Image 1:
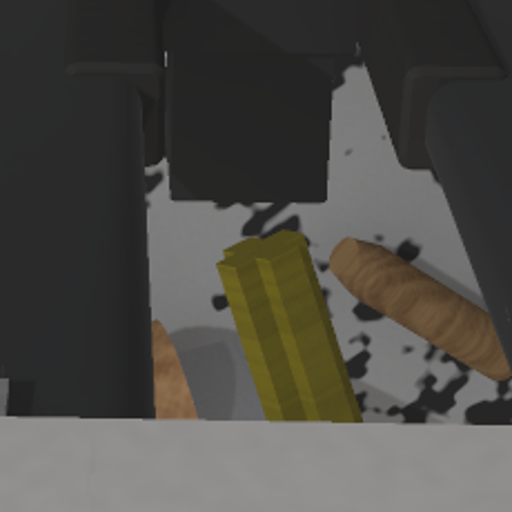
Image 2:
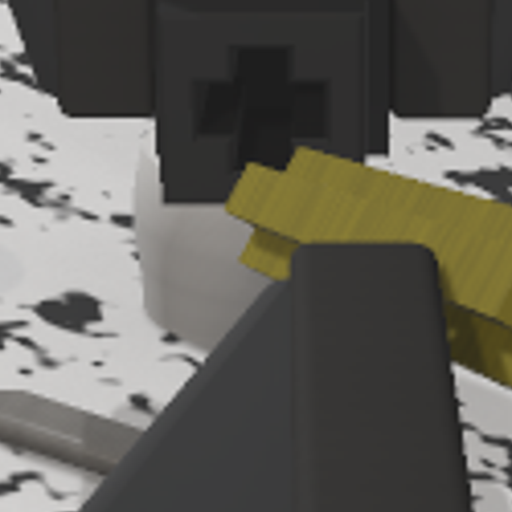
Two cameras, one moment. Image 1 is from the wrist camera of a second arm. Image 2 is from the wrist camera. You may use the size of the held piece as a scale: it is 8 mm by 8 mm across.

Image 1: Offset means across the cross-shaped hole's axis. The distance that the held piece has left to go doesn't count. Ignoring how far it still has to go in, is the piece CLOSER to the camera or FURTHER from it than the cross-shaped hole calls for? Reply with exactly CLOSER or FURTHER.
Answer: FURTHER
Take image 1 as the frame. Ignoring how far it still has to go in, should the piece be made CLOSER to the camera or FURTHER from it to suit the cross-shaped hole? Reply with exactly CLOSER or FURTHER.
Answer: CLOSER
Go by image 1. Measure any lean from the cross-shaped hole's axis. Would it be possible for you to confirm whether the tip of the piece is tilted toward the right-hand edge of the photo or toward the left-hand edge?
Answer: It is tilted toward the left-hand edge.
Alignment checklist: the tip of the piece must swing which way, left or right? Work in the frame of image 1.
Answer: right
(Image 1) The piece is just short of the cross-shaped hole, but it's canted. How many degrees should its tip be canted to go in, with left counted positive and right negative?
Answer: -20°
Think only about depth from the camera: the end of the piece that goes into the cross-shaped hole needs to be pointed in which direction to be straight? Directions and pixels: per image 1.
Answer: Toward the camera
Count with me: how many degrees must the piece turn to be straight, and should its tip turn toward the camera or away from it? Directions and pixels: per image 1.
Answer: 12 degrees, toward the camera.
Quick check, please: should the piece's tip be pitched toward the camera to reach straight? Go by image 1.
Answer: Yes
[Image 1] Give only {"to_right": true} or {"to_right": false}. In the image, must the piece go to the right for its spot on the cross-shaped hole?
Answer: {"to_right": false}
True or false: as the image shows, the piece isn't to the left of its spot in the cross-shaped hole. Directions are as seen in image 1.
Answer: True
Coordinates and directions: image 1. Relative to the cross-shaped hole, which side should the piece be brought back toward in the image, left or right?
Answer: Left
